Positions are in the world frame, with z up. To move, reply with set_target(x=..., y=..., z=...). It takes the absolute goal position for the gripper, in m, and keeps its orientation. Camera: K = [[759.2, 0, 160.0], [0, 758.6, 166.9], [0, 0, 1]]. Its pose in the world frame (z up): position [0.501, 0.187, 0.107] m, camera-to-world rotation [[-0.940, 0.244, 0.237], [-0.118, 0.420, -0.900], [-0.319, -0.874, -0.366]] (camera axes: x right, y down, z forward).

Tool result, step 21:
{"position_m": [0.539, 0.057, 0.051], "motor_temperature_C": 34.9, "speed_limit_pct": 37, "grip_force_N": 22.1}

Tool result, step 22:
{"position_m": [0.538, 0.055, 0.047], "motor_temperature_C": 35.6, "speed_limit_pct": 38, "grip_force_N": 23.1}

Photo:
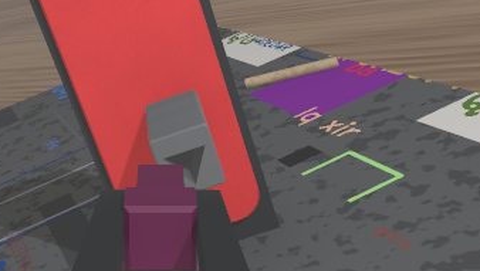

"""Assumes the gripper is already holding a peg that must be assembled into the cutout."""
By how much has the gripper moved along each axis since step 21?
[-0.001, -0.002, -0.004]
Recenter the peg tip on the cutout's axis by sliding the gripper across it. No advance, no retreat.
set_target(x=0.532, y=0.054, z=0.044)
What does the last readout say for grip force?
23.1 N
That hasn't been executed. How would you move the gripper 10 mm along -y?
set_target(x=0.538, y=0.045, z=0.047)
